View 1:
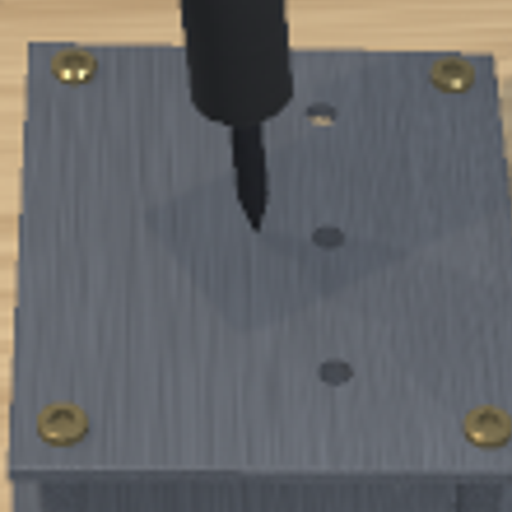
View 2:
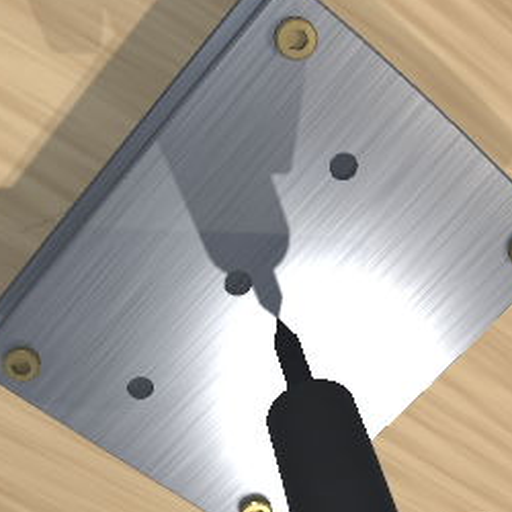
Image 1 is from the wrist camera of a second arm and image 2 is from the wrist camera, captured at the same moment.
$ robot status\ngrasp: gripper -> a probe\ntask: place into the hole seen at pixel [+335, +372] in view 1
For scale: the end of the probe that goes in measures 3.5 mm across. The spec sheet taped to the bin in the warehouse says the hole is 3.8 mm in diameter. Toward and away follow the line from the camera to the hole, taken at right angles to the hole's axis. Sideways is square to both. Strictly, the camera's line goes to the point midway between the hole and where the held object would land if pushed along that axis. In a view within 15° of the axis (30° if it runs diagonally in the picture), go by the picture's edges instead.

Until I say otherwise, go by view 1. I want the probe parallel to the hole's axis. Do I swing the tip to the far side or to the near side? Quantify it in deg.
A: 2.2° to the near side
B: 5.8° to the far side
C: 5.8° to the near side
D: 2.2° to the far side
D
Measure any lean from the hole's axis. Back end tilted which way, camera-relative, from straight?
Away from the camera.
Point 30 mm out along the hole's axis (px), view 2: (413, 267)
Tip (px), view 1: (256, 231)
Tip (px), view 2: (278, 319)
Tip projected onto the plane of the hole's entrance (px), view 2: (278, 318)
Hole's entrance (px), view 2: (343, 166)
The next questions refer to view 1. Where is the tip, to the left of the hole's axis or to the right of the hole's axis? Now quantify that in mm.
Left, 9.6 mm
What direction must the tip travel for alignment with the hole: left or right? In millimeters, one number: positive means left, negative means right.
-9.6
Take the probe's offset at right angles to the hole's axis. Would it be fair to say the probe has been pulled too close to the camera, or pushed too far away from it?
pushed
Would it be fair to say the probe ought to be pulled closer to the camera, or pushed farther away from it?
pulled
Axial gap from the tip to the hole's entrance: 0.2 mm
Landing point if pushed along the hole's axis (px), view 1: (256, 232)
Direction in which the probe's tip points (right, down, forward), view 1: [0.01, 0.73, 0.68]
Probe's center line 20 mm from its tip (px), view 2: (311, 415)
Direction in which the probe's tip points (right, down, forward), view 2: [0.00, -0.56, 0.83]
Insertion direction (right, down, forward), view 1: [-0.11, 0.70, 0.71]
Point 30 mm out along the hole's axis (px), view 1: (351, 165)
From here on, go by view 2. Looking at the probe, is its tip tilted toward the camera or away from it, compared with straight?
toward
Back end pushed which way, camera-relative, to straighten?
Toward the camera.
